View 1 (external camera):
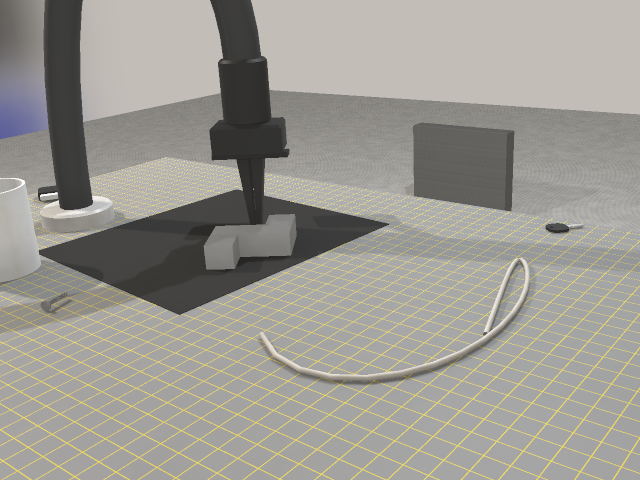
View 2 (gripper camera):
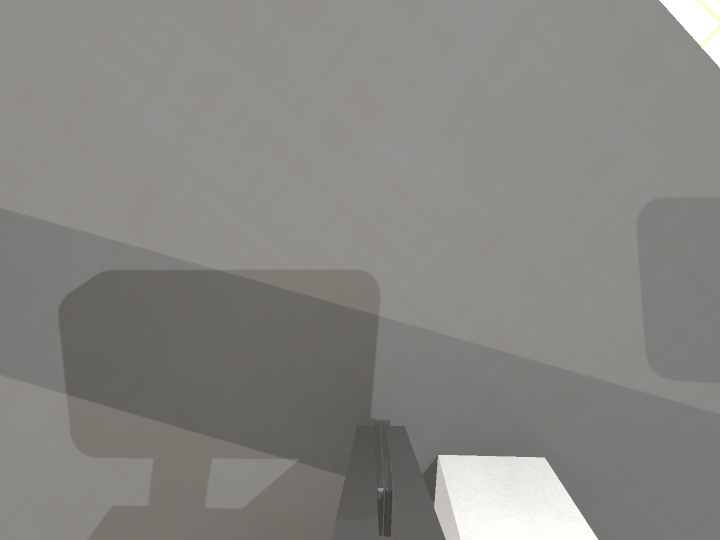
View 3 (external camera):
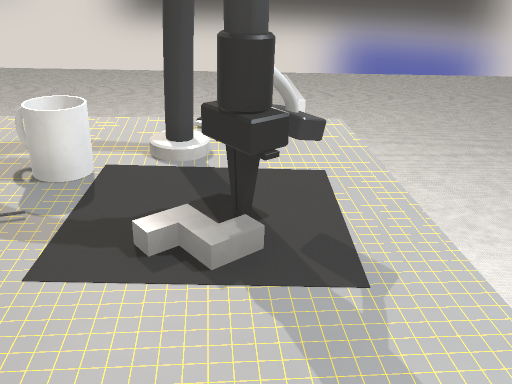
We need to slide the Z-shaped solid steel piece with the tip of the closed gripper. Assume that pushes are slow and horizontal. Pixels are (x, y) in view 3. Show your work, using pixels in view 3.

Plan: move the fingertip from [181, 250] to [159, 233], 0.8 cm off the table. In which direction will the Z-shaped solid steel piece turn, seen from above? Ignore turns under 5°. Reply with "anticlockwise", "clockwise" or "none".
Center of mass: [198, 234]
Looking along the push, its line passes 2.5 cm left of the center of mass.
Pushing on the left turns it clockwise.
Answer: clockwise
